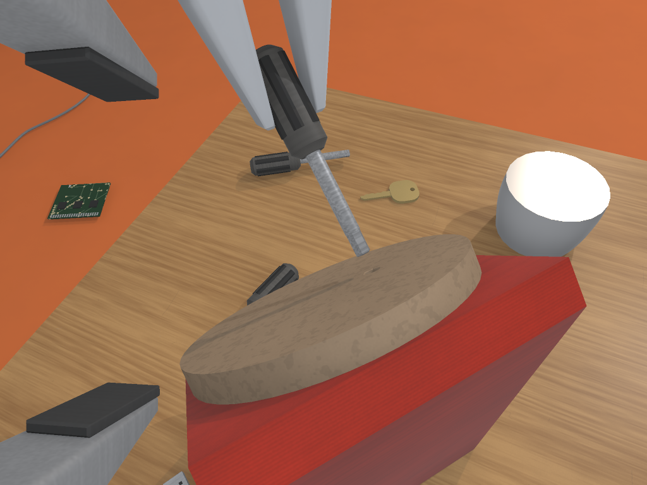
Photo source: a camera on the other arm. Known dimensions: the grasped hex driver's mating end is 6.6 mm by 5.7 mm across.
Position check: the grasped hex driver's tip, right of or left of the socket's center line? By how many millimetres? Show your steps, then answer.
Tip at (363, 253), socket at (371, 270)
Gap along the axis ≈ 7.6 mm
Pushed straight in, it lands at (370, 270)
Its miss has a component of 0.8 px left
Scale that way ≈ 2.44 px/mm
Offset = 0.8 / 2.44 = 0.3 mm
Answer: Left, 0.3 mm
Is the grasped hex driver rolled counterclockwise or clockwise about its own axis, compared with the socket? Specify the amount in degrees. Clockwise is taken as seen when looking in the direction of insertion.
Can't tell exactly from this view: probably between 19° clockwise and 11° counterclockwise. A closer look or another angle would help.
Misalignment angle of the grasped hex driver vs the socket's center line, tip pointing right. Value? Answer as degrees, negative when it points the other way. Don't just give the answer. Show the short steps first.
Tip at (363, 253)
50 mm back along its center line: (308, 144)
If it were straight, that would be at (316, 139)
The difference has a component of 9.6 px left
At about 2.49 px/mm, that's 9.6 / 2.49 = 3.9 mm
Its back end leans asin(3.9 / 50) = 4° that way, so its tip points right
Answer: 4
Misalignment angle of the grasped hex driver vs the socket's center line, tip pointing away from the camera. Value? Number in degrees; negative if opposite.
-2
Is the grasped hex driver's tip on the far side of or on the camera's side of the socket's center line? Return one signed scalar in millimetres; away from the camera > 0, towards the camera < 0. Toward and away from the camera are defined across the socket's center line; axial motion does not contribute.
0.9
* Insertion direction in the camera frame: [0.39, 0.92, 0.10]
